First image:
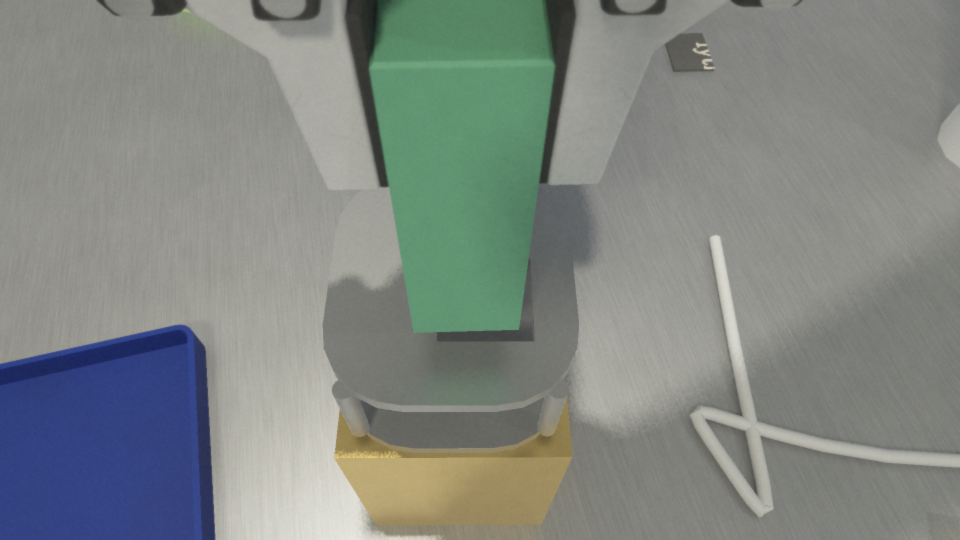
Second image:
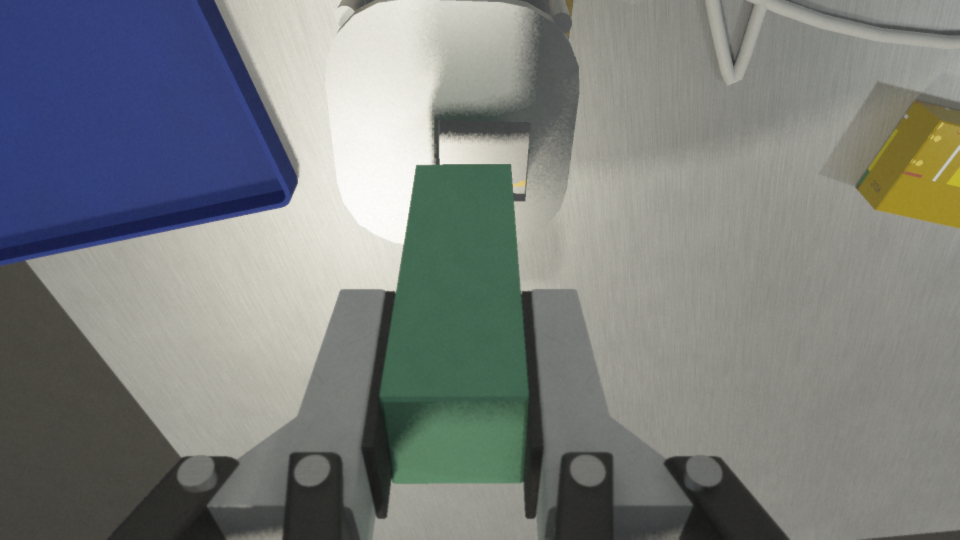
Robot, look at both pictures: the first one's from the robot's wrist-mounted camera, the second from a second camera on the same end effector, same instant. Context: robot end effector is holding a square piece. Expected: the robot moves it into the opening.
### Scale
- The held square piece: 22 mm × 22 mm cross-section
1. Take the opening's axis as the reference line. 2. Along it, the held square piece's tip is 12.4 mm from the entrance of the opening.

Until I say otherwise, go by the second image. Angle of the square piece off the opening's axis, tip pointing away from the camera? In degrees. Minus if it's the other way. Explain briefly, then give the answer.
Tip at x=464, y=203
50 mm back along its center line: x=459, y=352
If it were straight, that would be at x=459, y=352
The difference has a component of 0.0 px closer to the camera
At about 3.87 px/mm, that's 0.0 / 3.87 = 0.0 mm
Its tail end leans asin(0.0 / 50) = 0° that way
So: 0
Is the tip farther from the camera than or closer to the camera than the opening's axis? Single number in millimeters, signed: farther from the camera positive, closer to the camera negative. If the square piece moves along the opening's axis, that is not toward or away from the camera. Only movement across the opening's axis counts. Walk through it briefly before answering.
The second image: tip at x=464, y=203, opening at x=483, y=162
The first image: tip at x=465, y=287, opening at x=484, y=298
Let g be the gap along the axis, d the offset away from the second image's camera, and s the offset to the right in the second image
s ≈ -4.7 mm
In the second image it looks 9.7 mm out along the axis: 0.49 g + 0.87 d + 0.03 s = 9.7
In the first image it looks 2.2 mm out along the axis: 0.5 g - 0.87 d + 0.05 s = 2.2
Solving: g = 12.4 mm, d = 4.3 mm
So: +4.3
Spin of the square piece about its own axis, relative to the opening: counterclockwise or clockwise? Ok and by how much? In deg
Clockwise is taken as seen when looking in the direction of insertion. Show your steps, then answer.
Across its tip, its midline runs from x=421, y=203 to x=507, y=203
Matched to the opening, that would run from x=421, y=202 to x=507, y=204
So it's rolled about 2° counterclockwise
So: counterclockwise, 2°
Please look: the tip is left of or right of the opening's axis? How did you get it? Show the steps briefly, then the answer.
Tip at x=464, y=203, opening at x=483, y=162
Gap along the axis ≈ 12.4 mm
Pushed straight in, it lands at x=465, y=176
Its miss has a component of 18.3 px left
Scale that way ≈ 3.92 px/mm
Offset = 18.3 / 3.92 = 4.7 mm
So: left
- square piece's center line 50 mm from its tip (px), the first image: x=462, y=120
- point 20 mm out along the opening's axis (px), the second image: x=484, y=205
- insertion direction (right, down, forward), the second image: [0.00, -0.62, 0.78]
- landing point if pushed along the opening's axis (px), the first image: x=465, y=314
